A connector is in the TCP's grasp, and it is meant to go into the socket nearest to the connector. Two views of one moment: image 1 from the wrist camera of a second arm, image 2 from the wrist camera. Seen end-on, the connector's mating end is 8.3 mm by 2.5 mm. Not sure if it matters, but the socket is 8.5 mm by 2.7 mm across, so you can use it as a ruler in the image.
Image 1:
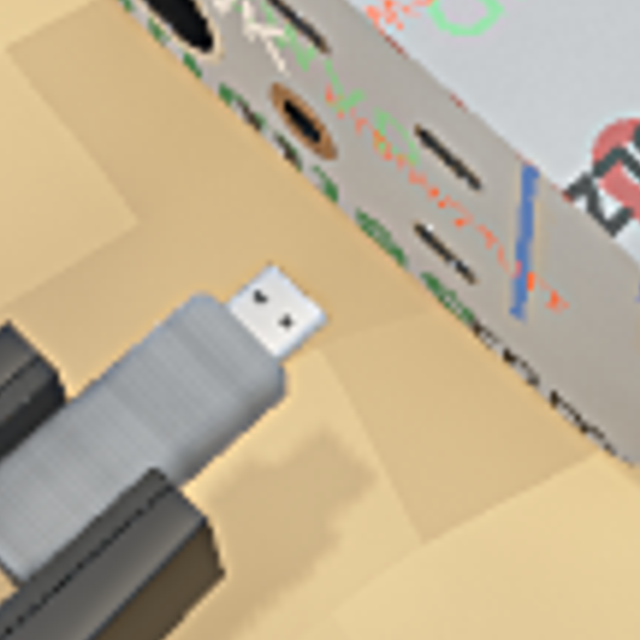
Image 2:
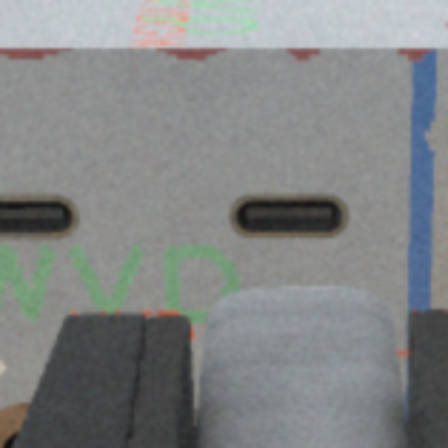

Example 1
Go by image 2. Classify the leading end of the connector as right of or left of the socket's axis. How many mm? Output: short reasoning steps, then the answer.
Tip at (298, 302), socket at (289, 216)
Gap along the axis ≈ 20.3 mm
Pushed straight in, it lands at (296, 208)
Its miss has a component of 7.3 px right
Scale that way ≈ 12.66 px/mm
Offset = 7.3 / 12.66 = 0.6 mm
=> right, 0.6 mm
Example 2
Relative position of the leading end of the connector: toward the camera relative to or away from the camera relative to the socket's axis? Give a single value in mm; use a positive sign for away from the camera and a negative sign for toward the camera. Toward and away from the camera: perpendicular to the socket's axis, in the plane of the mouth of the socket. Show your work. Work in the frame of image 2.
Image 2: tip at (298, 302), socket at (289, 216)
Image 1: tip at (299, 293), socket at (448, 158)
Let g be the gap along the axis, d the offset away from image 2's camera, and s the offset to the right in image 2
s ≈ 0.6 mm
In image 2 it looks 6.0 mm out along the axis: 0.32 g + 0.95 d - 0.01 s = 6.0
In image 1 it looks 18.9 mm out along the axis: 0.94 g + 0.31 d - 0.12 s = 18.9
Solving: g = 20.4 mm, d = -0.5 mm
=> -0.5
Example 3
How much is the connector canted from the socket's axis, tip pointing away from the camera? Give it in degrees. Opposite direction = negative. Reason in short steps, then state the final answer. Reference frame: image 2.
If it were straight, the connector would be seen about 21° from end-on
It's seen about 21° from end-on
Its rear end leans 21 - 21 = 0°
=> 0
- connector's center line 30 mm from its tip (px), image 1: (60, 502)
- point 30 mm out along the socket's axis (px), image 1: (220, 357)
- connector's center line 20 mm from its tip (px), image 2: (301, 421)
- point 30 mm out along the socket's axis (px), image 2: (291, 364)
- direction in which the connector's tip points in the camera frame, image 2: [-0.05, -0.42, 0.91]
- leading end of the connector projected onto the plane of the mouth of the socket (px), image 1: (452, 159)
